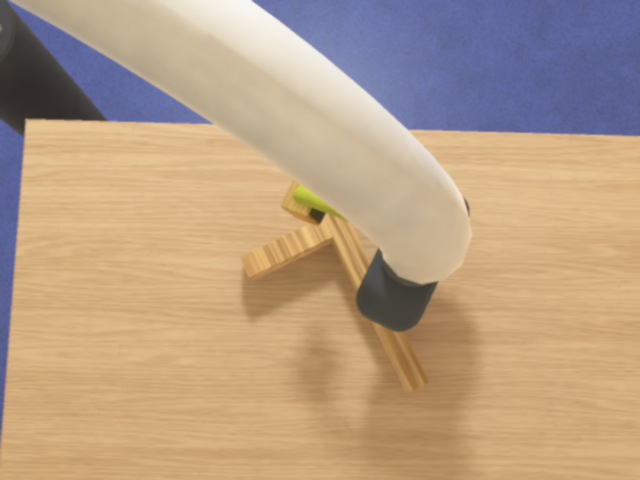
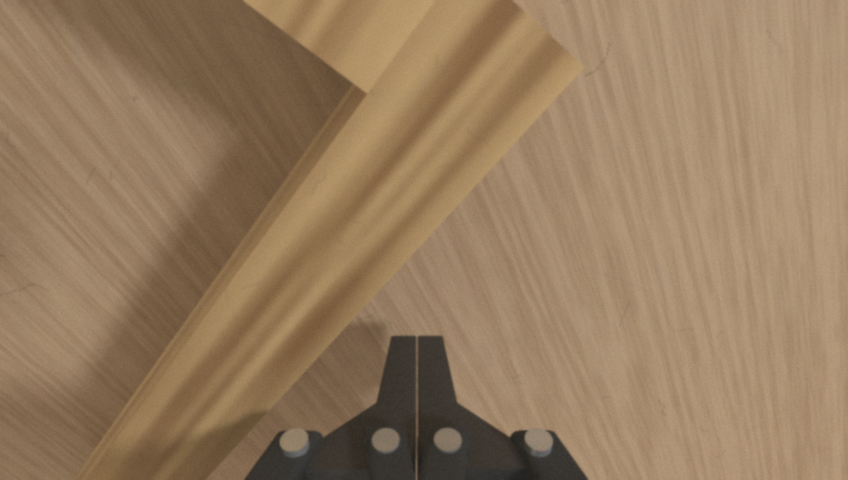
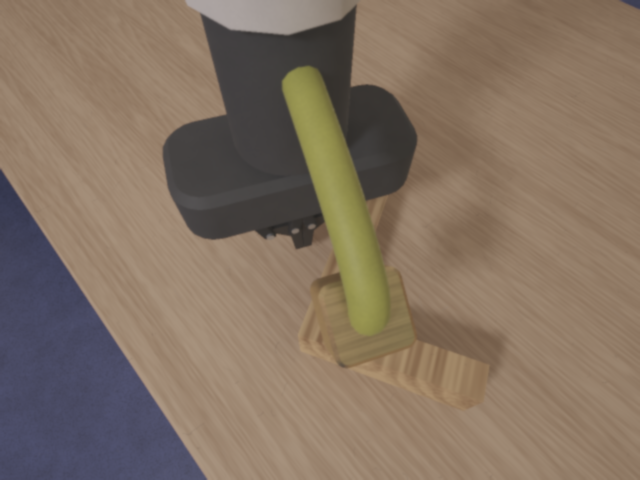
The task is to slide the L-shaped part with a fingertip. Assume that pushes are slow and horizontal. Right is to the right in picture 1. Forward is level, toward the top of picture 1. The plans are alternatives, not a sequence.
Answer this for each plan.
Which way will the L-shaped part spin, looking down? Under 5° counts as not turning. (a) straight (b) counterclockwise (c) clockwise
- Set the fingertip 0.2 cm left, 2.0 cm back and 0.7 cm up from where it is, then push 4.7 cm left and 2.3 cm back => c
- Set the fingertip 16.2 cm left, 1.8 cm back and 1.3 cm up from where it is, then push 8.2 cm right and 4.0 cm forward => c
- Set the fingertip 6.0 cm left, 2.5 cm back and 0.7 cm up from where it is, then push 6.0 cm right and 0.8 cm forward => b
